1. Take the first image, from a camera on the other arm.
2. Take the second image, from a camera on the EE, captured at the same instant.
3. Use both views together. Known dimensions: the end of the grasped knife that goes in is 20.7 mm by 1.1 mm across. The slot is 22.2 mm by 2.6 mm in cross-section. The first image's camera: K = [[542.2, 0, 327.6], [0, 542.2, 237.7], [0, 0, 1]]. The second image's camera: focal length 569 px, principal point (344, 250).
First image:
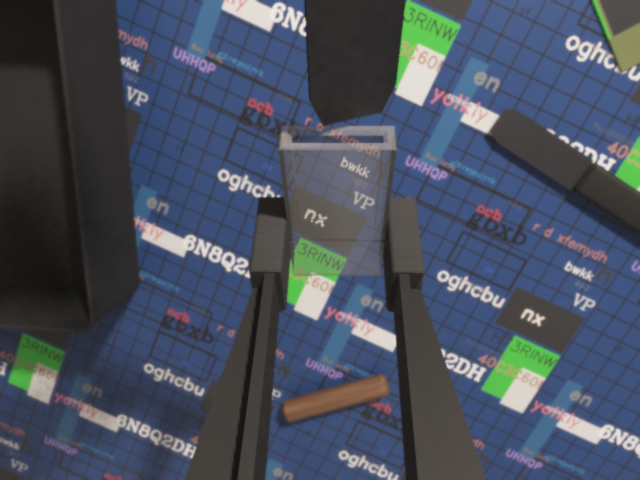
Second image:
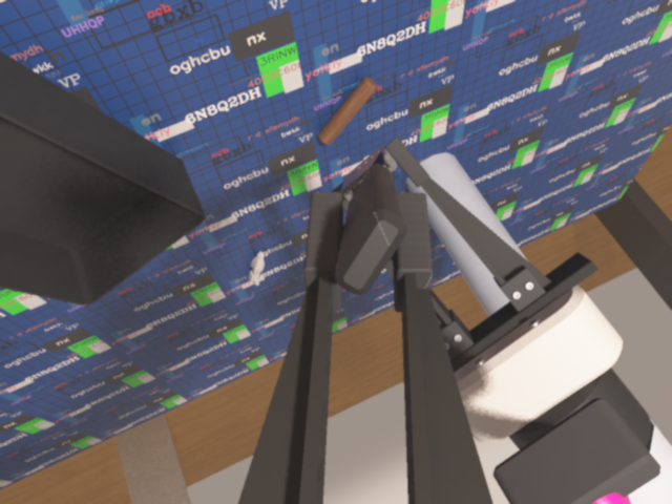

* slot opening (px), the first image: (337, 136)
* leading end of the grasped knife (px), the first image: (352, 118)
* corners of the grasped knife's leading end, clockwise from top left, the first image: (322, 124), (380, 111), (381, 112), (323, 125)
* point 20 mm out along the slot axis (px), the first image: (337, 66)
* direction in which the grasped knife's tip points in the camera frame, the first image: [0.01, 0.59, 0.81]
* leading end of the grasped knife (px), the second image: (369, 169)
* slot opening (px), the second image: (368, 179)
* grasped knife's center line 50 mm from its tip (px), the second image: (370, 186)
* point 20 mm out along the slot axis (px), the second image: (368, 186)
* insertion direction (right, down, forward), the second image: [0.04, -0.26, 0.96]
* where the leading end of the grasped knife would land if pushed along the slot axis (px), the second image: (369, 169)
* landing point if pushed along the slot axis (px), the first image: (352, 126)

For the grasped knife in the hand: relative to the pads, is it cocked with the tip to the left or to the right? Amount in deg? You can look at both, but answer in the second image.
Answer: 0.0°

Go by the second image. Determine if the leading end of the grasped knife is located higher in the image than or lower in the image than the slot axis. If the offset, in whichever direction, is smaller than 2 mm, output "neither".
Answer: higher

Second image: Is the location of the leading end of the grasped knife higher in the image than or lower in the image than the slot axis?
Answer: higher

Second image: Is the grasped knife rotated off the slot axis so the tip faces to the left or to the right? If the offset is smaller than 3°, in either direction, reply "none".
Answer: none

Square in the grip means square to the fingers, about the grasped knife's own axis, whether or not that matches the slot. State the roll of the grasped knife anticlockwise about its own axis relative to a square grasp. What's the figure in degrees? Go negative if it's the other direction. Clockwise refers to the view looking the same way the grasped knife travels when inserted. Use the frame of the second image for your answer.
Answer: -31.2

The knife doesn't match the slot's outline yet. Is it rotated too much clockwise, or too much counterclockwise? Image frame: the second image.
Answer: It's rotated too much counterclockwise.

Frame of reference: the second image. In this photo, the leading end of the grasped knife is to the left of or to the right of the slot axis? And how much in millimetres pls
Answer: 0 mm
